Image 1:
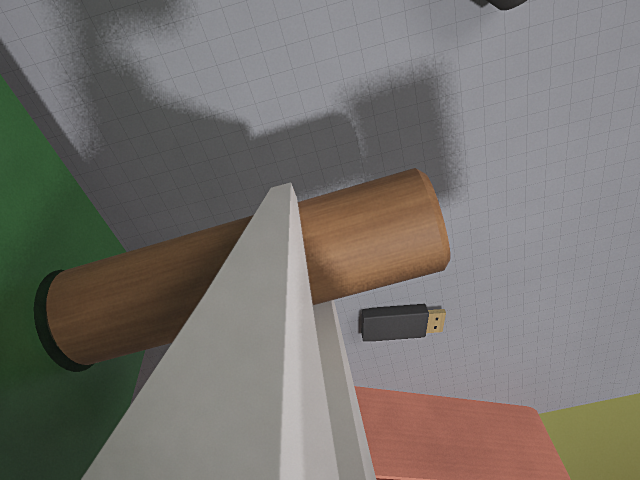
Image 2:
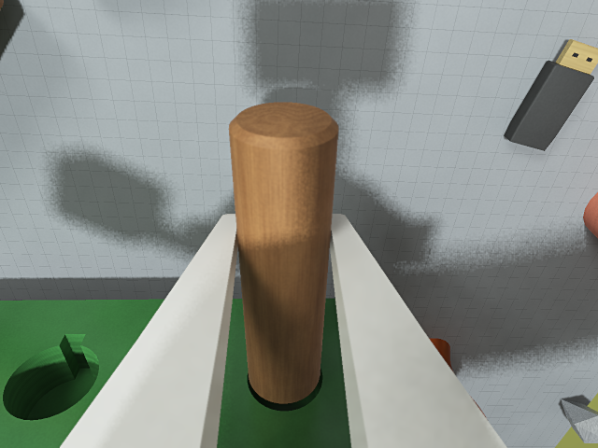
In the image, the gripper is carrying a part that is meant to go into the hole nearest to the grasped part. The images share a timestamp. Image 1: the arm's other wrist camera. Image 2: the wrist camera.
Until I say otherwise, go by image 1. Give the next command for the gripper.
It's lined up and straight, so slide it straight in.
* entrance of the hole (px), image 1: (72, 319)
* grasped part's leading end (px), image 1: (75, 317)
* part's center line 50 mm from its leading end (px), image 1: (239, 272)
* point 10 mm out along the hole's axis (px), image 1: (104, 310)
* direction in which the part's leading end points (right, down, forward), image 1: [-0.96, 0.27, 0.11]
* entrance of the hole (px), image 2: (285, 375)
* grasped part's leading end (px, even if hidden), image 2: (284, 374)
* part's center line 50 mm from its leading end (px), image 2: (284, 280)
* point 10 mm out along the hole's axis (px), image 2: (285, 359)
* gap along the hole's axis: 1 mm
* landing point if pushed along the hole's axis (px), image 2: (284, 375)
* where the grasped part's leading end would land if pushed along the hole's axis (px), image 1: (72, 318)
